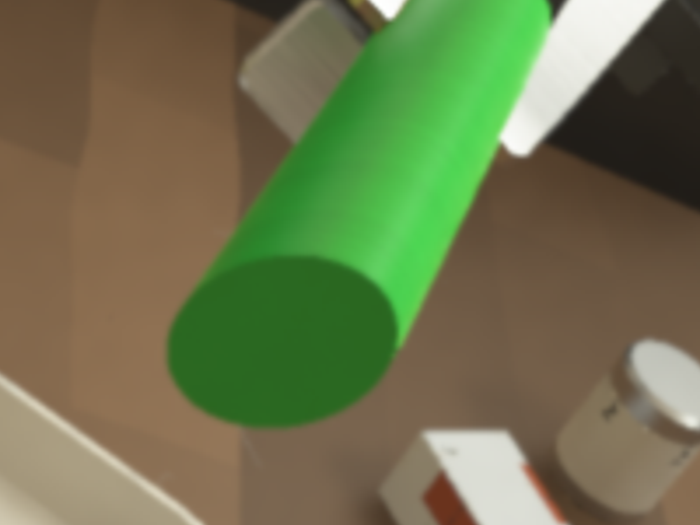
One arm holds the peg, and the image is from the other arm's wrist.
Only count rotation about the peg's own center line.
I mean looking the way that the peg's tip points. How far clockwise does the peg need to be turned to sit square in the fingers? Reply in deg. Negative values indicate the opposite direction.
17
